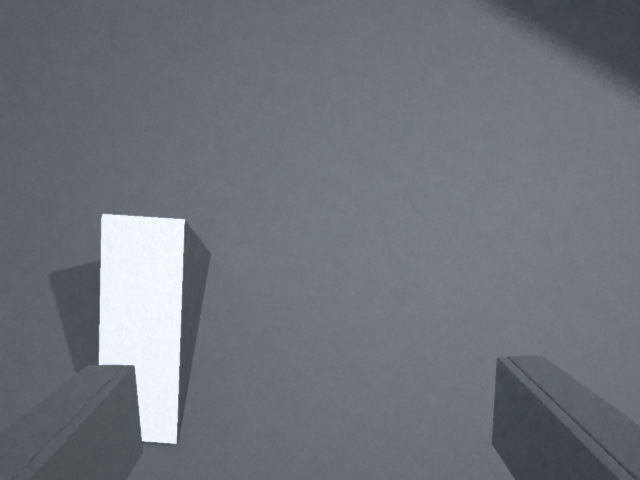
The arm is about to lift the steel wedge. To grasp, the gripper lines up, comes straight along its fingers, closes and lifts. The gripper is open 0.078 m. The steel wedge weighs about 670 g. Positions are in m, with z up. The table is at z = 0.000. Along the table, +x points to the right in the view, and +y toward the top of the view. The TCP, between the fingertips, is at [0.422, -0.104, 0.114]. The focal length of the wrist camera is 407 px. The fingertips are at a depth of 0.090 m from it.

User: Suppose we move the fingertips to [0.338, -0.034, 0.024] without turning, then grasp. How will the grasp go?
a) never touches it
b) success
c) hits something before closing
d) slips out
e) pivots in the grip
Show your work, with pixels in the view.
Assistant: Open fingertips: [64, 244] and [225, 242]
Their height above the table: 0.024 m
Way in: clear.
The fingers overlap it by 0.021 m from their tips.
Width at the pads: 0.036 m
Once gripped, the pads press on it head-on.
Weight: about 670 g
Center of mass: [154, 305]
The pads can hold that.
Answer: b
